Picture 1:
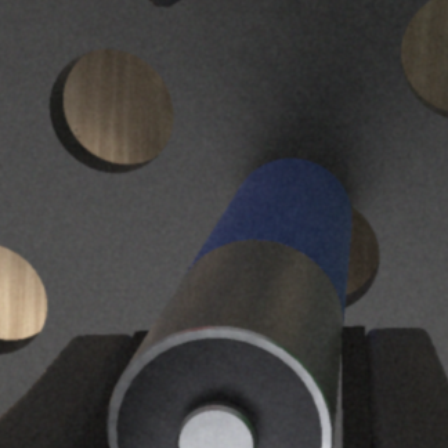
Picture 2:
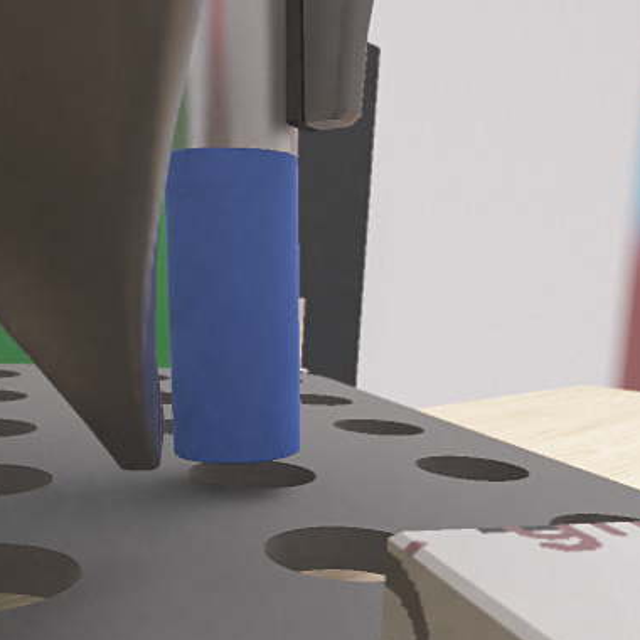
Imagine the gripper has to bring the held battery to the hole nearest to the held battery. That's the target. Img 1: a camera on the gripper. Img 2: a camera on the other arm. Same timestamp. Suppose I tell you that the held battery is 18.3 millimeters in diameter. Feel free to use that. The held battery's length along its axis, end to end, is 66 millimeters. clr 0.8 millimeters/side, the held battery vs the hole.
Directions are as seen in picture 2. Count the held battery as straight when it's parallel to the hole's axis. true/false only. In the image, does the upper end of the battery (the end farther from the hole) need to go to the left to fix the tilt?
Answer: false

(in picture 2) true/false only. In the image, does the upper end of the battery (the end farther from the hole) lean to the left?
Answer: true

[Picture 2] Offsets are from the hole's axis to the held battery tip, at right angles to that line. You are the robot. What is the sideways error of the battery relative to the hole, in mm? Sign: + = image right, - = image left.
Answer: -2.5 mm

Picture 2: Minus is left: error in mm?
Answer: -2.5 mm

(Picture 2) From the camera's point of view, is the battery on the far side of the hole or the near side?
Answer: The near side

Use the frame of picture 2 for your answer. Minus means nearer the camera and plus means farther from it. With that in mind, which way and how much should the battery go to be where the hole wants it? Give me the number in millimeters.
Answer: +8.3 mm
